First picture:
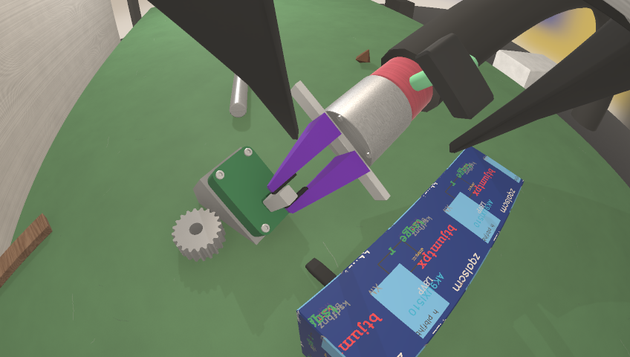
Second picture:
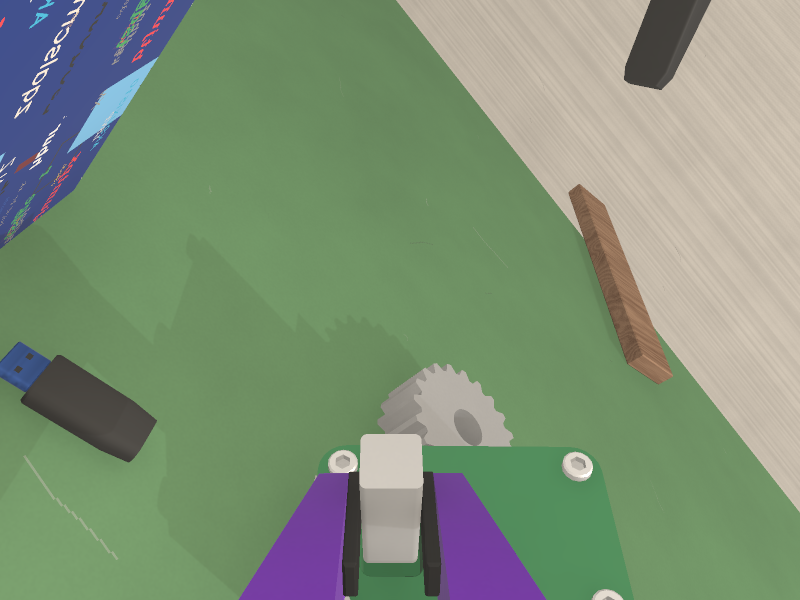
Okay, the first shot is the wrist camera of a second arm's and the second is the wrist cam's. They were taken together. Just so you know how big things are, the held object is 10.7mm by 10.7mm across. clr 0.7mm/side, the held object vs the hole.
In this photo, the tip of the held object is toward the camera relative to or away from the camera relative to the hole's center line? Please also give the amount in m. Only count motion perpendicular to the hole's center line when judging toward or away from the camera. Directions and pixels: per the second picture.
away, 0.0009 m

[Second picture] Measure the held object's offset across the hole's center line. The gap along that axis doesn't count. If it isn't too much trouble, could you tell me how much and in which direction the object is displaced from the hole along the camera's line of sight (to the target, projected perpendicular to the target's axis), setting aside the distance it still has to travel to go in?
0.9 mm away from the camera
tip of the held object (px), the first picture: (271, 202)
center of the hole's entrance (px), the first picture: (270, 202)
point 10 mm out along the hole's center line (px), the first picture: (276, 199)
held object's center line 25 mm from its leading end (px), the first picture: (286, 196)
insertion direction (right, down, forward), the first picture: [-0.55, 0.27, 0.79]
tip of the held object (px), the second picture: (390, 536)
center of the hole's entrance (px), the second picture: (392, 545)
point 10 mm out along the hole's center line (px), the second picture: (392, 521)
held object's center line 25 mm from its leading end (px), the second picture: (391, 470)
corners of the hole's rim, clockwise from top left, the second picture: (362, 516), (421, 517), (423, 575), (360, 575)
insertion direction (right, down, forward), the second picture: [-0.01, 0.72, 0.70]
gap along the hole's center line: 0.0017 m
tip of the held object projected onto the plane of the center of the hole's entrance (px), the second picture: (390, 540)
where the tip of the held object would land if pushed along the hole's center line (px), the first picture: (270, 203)

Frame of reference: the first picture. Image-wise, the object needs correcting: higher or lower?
Higher

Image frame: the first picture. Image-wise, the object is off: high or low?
Low
